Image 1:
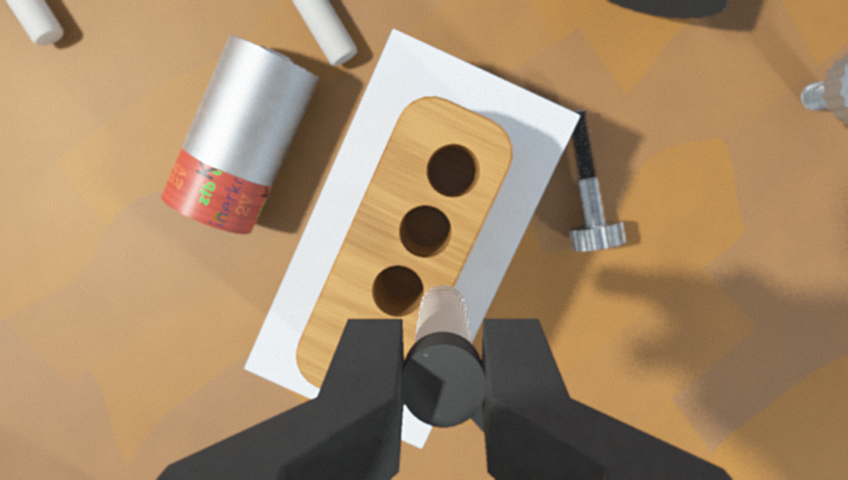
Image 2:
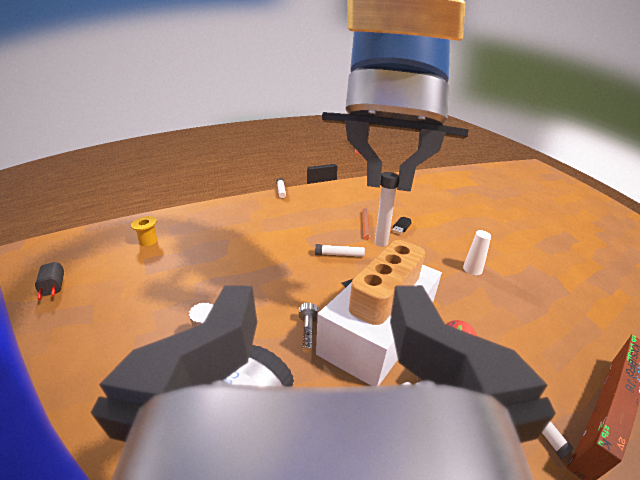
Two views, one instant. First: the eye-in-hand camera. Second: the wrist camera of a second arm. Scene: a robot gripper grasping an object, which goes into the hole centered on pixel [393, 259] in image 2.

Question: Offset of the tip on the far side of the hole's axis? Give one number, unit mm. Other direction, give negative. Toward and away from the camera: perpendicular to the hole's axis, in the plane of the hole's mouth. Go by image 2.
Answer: +0.9

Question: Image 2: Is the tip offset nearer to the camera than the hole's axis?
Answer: No
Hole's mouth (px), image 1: x=397, y=291
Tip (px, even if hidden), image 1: x=442, y=306
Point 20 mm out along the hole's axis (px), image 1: x=391, y=307
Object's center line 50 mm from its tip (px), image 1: x=442, y=369
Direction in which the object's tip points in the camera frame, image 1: [0.02, -0.10, 0.99]
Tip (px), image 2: x=381, y=243
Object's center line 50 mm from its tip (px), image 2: x=388, y=185
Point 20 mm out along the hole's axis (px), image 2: x=397, y=238
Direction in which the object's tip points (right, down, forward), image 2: [-0.02, 0.85, 0.53]
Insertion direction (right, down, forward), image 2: [-0.03, 0.85, 0.53]
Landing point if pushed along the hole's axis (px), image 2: x=379, y=256
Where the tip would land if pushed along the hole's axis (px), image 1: x=442, y=296

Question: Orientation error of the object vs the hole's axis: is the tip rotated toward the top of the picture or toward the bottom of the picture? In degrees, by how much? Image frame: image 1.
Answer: 0 degrees
